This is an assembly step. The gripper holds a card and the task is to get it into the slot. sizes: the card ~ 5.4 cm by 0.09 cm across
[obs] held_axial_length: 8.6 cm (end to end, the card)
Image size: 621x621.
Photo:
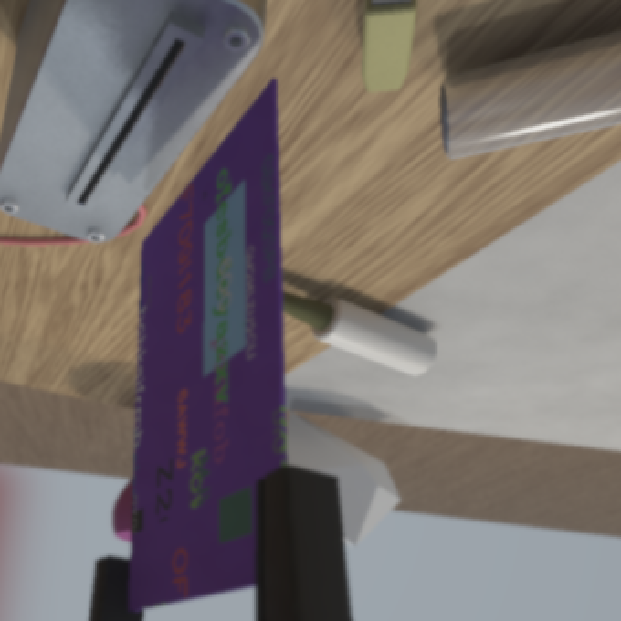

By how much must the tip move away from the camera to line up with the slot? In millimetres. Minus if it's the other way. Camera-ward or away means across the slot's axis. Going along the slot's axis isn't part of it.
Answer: -0.2

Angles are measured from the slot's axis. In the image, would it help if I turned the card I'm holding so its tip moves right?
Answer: Yes

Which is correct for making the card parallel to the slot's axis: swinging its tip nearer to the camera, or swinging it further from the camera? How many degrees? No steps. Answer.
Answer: 4 degrees nearer

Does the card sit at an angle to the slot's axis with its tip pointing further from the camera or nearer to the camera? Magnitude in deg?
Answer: 4 degrees further

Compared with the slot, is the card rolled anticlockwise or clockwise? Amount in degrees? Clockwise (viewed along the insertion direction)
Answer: 1 degree clockwise

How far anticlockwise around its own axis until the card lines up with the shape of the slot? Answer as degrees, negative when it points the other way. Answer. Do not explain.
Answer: 1

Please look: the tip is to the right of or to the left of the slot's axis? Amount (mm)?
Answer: 16.3 mm right

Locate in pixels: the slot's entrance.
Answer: (122, 136)

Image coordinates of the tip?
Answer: (198, 173)

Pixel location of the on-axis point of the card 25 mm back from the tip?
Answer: (197, 281)

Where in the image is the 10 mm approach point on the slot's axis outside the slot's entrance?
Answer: (116, 179)

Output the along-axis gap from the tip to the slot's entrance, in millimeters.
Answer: 5.6

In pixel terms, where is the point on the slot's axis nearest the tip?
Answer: (118, 160)

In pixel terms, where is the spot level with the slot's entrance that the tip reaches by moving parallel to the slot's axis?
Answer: (201, 149)
